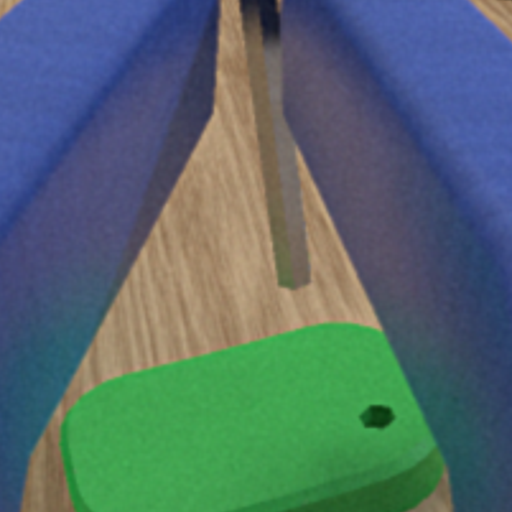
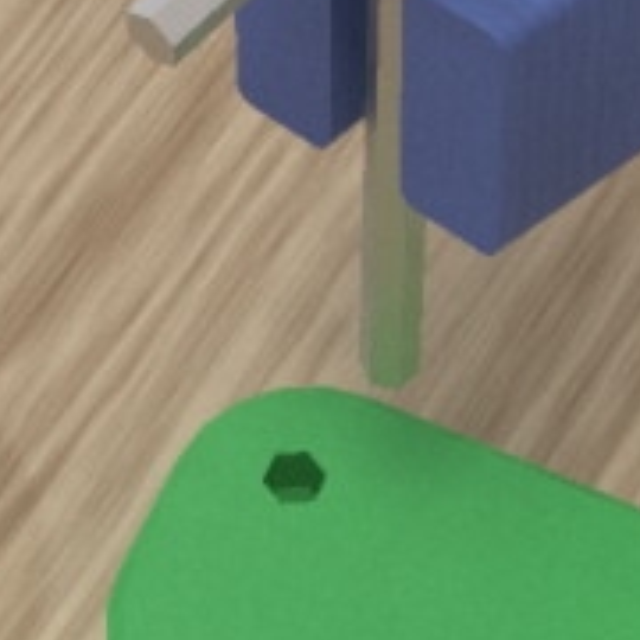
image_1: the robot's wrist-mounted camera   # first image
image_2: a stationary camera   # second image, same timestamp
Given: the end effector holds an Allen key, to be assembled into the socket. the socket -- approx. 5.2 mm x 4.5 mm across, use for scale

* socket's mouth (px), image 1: [377, 416]
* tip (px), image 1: [294, 280]
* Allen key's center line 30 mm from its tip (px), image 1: [266, 58]
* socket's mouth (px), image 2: [294, 477]
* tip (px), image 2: [389, 366]
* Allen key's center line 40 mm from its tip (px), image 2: [399, 65]
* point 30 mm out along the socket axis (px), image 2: [296, 276]
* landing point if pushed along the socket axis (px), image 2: [383, 535]
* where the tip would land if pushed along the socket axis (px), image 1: [313, 427]

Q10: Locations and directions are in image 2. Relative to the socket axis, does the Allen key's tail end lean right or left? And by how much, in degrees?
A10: 0 deg

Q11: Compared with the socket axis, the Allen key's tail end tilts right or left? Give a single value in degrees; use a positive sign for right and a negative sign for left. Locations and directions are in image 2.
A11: 0

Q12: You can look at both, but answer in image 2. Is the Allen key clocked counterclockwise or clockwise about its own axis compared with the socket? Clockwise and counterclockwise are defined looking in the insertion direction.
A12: clockwise

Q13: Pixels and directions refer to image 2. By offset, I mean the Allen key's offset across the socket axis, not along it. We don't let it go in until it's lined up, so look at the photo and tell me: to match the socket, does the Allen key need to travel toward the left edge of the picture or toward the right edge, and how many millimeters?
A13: Toward the left edge, 7.1 mm

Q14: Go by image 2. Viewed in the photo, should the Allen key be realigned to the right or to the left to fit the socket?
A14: Left

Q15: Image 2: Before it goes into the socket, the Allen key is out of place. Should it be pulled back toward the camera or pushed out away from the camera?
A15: Pushed out

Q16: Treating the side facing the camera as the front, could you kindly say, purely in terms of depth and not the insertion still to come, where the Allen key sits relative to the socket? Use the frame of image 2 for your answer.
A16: In front of it

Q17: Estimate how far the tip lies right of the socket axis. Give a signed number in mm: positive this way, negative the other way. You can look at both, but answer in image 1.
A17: -8.5

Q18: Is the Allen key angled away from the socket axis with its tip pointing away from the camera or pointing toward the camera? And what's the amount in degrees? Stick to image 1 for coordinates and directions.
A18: 0 deg
